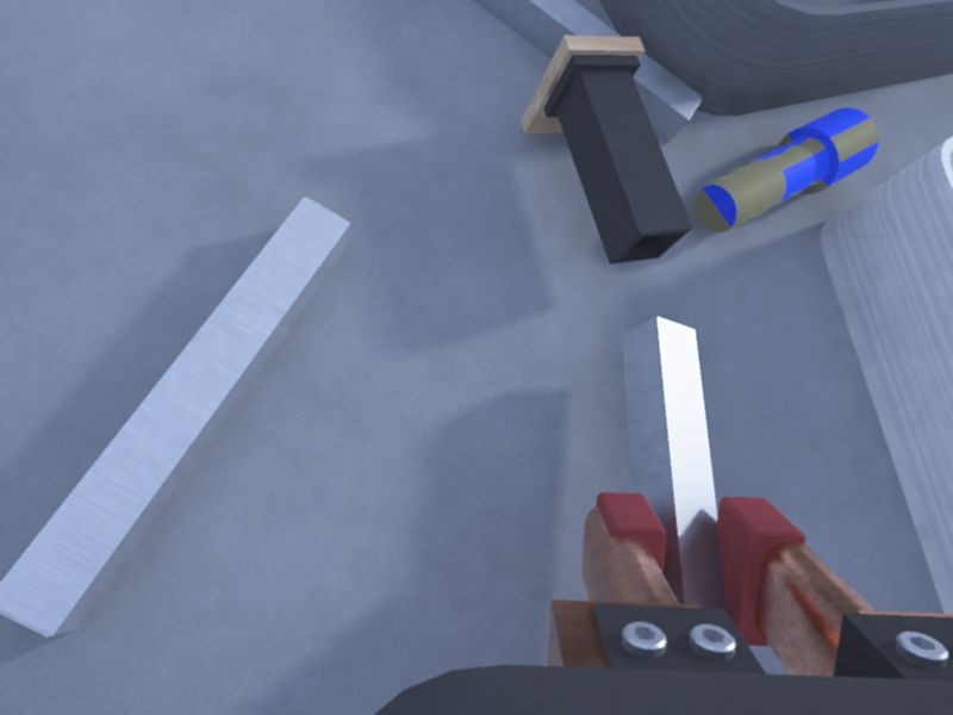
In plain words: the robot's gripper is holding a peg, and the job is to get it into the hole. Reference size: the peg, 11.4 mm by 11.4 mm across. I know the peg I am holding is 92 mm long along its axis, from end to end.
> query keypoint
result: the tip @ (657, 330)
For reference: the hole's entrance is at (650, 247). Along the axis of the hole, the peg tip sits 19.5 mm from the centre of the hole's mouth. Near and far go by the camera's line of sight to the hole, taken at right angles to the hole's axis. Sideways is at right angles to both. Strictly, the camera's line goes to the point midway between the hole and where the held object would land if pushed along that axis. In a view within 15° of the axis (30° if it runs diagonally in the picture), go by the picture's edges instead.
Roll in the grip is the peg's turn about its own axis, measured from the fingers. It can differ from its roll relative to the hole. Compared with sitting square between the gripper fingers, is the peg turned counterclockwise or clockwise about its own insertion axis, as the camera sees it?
Clockwise
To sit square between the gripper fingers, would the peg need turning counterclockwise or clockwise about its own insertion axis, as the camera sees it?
Counterclockwise
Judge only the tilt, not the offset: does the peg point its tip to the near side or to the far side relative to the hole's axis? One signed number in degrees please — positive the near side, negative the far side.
-14
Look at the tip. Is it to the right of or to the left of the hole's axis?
left
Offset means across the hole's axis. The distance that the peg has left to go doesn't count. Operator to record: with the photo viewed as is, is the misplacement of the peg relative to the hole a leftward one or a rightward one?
Leftward
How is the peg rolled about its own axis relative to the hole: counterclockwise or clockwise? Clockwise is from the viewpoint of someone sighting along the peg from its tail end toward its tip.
clockwise
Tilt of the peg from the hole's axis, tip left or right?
right
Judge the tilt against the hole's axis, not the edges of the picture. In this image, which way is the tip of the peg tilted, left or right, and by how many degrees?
Right, 12 degrees
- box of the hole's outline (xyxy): [616, 232, 685, 262]
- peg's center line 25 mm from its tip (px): (667, 435)
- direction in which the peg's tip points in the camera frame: [0.03, -0.91, 0.41]
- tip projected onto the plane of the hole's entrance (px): (629, 254)
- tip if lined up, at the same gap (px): (678, 323)
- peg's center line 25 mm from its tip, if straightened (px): (695, 435)
